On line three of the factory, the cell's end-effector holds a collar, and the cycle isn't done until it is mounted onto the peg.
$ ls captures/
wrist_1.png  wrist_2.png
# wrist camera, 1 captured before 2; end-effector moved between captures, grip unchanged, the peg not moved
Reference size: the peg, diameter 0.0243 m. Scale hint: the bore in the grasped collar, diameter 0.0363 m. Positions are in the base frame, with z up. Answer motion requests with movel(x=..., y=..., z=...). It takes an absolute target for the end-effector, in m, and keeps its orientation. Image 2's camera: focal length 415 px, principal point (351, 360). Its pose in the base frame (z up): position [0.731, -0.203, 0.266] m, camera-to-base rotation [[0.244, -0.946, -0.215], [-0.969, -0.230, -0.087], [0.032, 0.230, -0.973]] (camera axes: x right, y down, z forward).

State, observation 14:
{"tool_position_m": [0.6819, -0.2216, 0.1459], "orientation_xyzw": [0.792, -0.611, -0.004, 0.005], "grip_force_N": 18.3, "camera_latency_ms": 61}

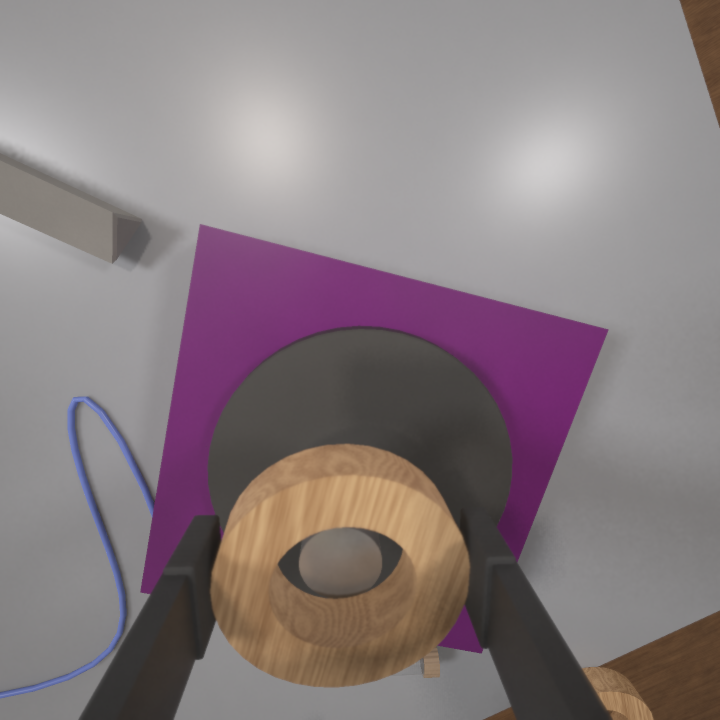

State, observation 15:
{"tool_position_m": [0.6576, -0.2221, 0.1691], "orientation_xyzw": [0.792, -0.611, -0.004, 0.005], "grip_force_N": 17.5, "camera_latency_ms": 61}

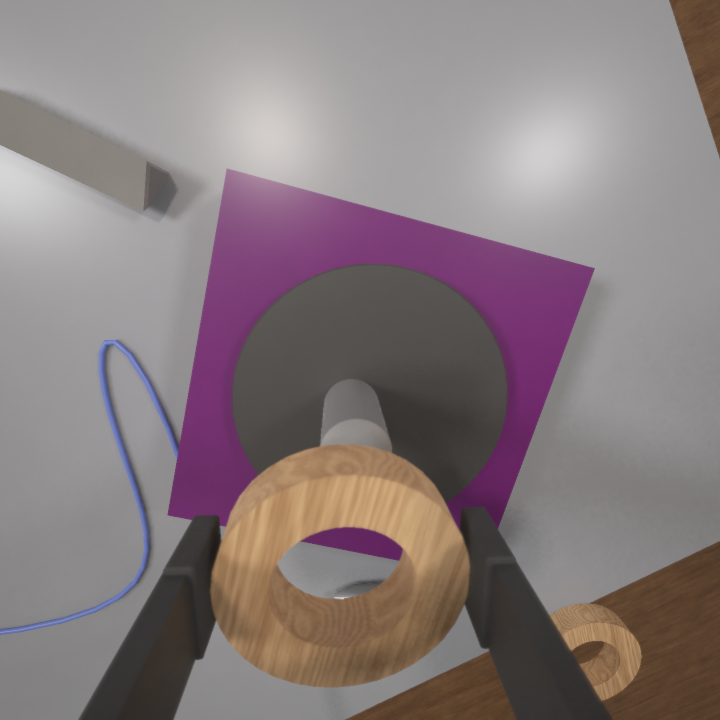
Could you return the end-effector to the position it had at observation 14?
movel(x=0.6819, y=-0.2216, z=0.1459)
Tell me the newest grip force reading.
17.5 N
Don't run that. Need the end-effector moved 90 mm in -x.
movel(x=0.5676, y=-0.2221, z=0.1691)
